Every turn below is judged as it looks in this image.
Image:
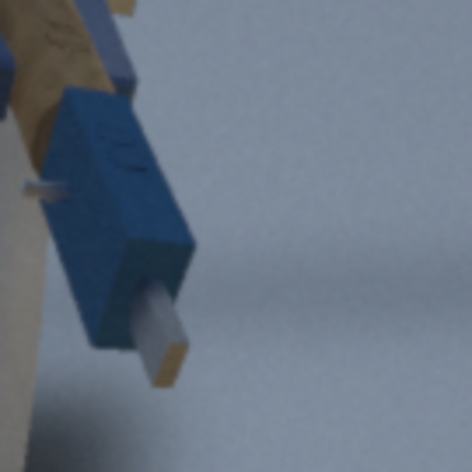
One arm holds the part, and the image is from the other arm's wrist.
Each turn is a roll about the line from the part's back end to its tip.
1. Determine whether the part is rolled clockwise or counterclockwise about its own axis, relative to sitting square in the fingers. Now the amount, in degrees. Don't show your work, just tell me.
0°
